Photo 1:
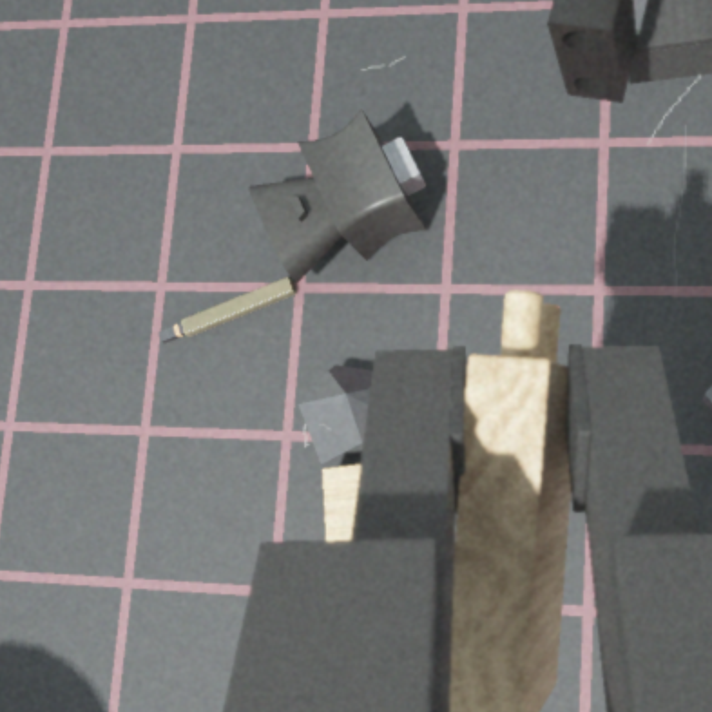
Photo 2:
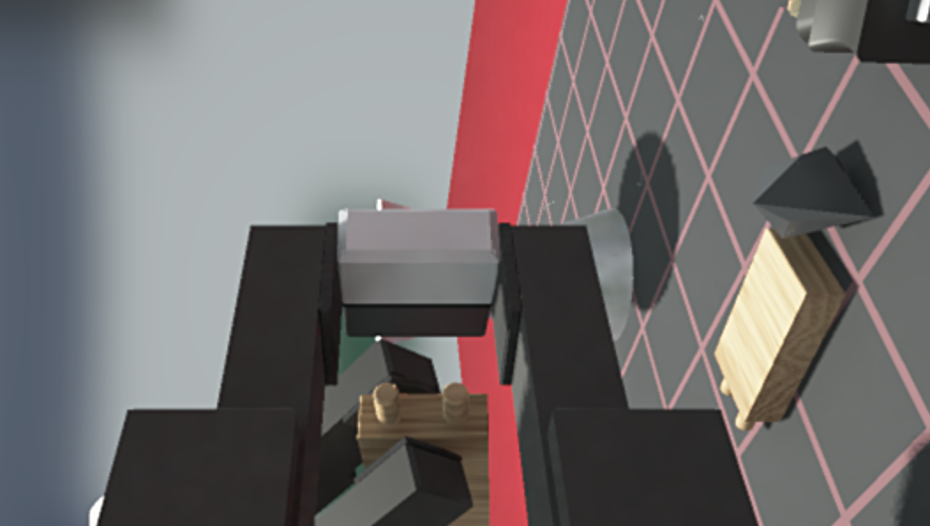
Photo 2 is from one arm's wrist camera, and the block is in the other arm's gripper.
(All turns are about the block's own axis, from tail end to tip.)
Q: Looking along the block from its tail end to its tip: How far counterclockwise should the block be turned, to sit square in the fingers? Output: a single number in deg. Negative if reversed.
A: -13.8
